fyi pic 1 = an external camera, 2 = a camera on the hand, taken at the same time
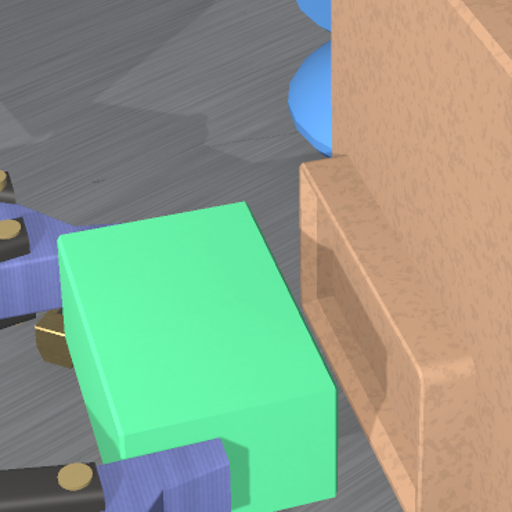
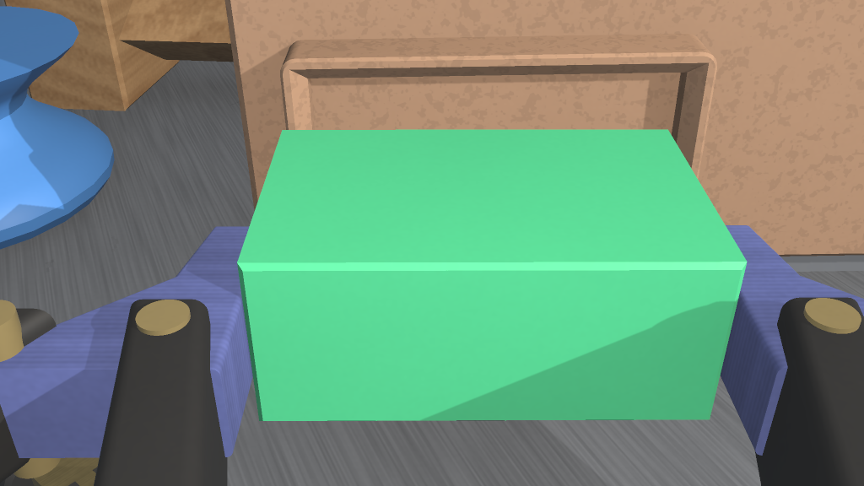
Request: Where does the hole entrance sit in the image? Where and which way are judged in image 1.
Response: (354, 337)
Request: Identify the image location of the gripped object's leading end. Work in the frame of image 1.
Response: (290, 340)
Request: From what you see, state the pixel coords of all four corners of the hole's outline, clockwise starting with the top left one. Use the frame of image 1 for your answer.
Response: (304, 185), (412, 380), (409, 507), (305, 301)
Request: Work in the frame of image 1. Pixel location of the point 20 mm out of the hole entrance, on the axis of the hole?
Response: (226, 363)
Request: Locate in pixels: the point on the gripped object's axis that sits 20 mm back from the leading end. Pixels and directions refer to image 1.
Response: (162, 367)
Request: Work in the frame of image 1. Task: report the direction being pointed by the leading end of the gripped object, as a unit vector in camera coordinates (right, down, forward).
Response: [0.94, -0.14, 0.30]
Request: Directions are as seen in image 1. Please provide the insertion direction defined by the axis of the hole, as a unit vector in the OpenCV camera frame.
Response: [0.94, -0.14, 0.30]
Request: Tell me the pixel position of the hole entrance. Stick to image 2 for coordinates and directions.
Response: (496, 159)
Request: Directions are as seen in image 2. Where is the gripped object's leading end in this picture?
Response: (472, 198)
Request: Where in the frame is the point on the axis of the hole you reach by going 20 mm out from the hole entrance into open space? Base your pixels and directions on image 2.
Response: (508, 234)
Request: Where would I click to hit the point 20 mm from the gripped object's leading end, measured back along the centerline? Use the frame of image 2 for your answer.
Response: (482, 286)
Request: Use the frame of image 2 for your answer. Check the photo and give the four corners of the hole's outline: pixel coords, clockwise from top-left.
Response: (305, 83), (691, 77), (667, 227), (320, 233)
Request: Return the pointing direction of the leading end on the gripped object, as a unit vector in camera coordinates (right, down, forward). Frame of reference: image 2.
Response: [-0.01, -0.52, 0.85]
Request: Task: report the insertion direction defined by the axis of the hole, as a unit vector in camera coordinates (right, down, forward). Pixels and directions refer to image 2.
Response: [-0.01, -0.52, 0.85]
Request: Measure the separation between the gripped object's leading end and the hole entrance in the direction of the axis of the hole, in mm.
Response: 9
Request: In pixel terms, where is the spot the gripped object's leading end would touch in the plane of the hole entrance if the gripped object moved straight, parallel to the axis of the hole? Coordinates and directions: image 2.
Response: (469, 167)
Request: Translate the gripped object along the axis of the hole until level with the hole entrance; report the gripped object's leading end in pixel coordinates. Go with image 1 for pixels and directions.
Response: (346, 328)
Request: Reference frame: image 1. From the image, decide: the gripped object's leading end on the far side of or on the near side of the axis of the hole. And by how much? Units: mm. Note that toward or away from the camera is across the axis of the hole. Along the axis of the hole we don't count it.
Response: 4 mm to the far side
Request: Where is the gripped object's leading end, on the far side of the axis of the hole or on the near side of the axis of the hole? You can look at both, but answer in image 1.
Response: far side
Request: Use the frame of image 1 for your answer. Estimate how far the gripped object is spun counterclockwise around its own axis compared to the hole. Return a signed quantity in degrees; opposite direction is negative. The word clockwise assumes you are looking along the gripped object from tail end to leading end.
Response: -1
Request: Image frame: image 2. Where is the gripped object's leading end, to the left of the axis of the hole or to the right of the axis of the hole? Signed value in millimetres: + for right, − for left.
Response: -4
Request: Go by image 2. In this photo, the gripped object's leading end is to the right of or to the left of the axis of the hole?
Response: left
